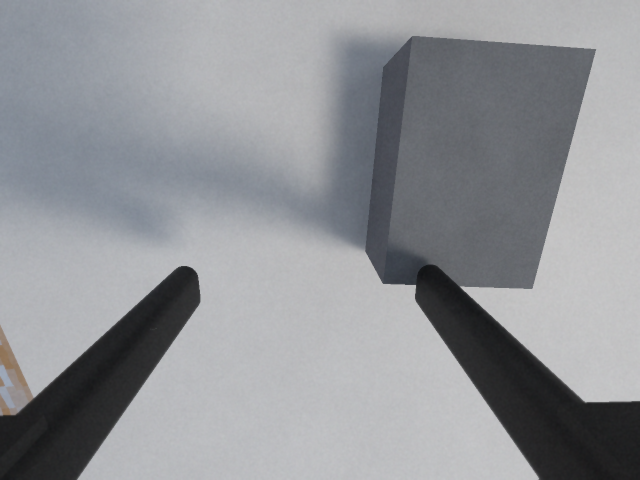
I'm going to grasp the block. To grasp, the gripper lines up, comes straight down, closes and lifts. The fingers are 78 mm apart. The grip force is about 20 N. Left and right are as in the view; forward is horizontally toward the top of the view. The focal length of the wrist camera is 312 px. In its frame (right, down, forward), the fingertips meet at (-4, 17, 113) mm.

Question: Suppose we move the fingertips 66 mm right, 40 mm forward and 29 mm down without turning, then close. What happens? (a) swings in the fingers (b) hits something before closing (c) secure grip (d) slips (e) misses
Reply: c
